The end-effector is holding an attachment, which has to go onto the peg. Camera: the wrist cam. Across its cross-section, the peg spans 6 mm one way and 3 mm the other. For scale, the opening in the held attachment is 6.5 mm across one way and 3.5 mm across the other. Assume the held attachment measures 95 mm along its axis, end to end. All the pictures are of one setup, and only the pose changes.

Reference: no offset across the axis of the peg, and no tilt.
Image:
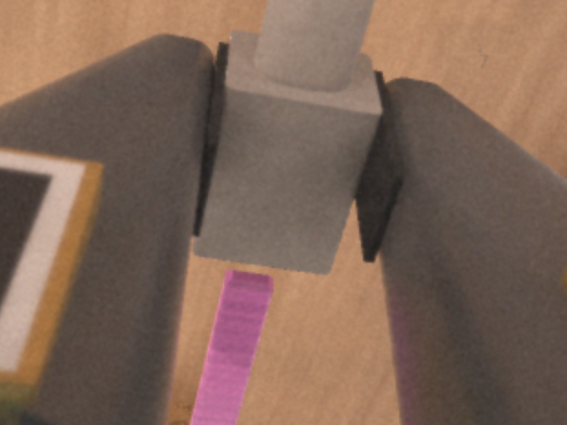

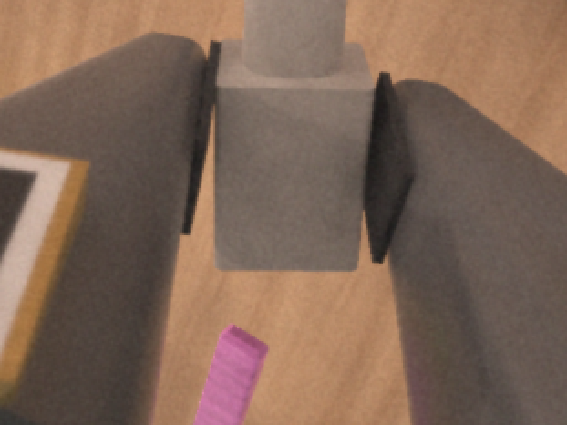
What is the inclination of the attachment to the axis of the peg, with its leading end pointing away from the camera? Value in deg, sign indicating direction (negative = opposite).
-3
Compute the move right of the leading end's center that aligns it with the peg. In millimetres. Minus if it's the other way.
-0.8
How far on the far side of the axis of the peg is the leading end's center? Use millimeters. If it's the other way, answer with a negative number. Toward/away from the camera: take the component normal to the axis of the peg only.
1.3

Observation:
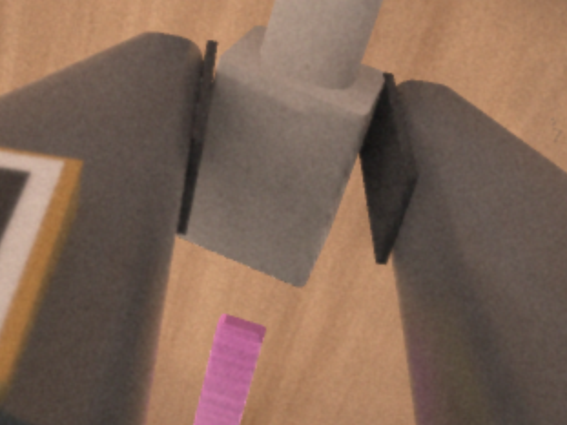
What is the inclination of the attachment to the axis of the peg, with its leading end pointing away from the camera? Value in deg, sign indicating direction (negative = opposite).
-5
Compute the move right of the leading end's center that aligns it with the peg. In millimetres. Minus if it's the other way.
1.3
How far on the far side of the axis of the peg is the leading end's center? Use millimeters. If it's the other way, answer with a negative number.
0.1

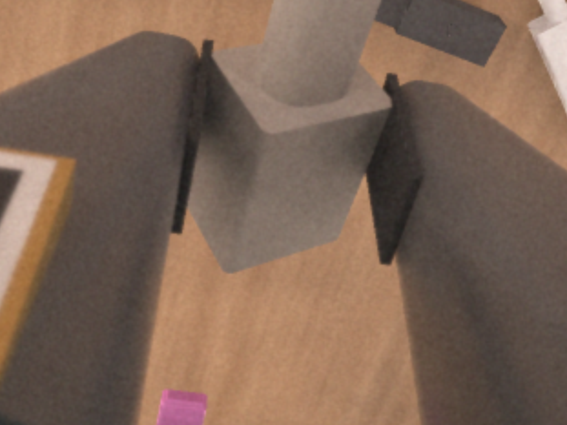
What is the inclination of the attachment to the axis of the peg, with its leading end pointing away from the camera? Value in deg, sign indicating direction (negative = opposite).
13
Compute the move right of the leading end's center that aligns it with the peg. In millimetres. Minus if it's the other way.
-4.2
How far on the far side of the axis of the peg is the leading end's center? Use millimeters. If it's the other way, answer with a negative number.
2.8

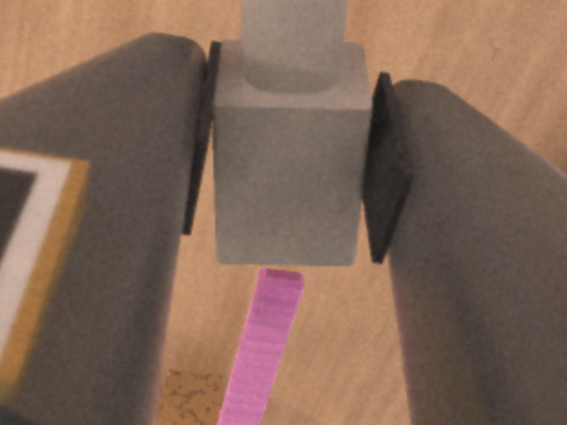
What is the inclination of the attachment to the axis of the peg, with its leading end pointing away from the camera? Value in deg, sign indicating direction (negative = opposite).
3
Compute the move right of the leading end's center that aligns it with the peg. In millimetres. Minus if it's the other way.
1.3
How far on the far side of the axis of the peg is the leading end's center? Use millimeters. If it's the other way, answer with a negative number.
-4.0
